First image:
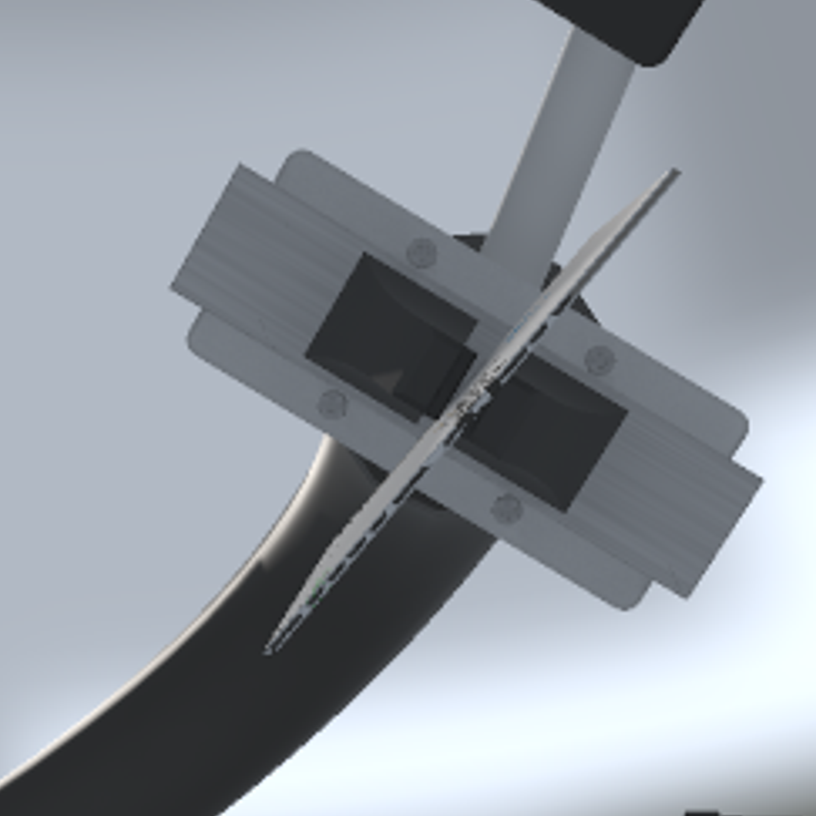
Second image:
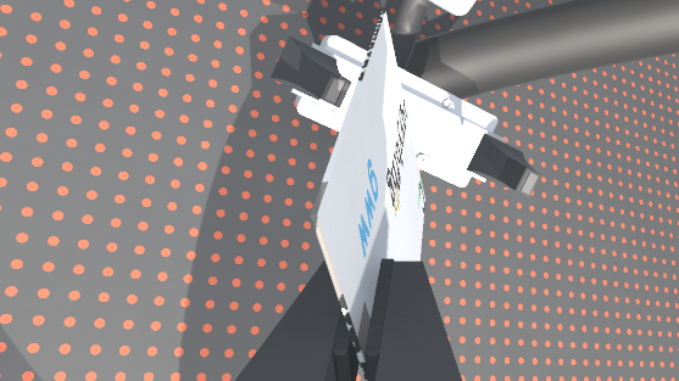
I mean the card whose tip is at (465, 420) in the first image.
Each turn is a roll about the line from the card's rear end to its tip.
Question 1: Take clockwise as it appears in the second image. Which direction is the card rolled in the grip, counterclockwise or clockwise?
Counterclockwise
